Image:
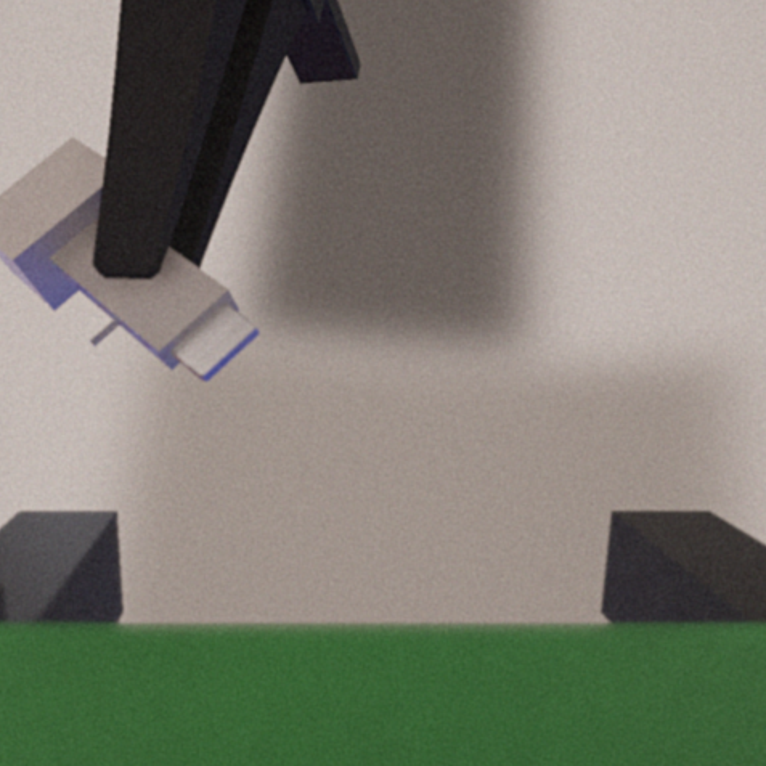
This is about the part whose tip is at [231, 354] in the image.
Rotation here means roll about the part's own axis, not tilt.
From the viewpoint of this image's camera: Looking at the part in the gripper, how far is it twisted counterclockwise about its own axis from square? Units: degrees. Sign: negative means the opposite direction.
-13
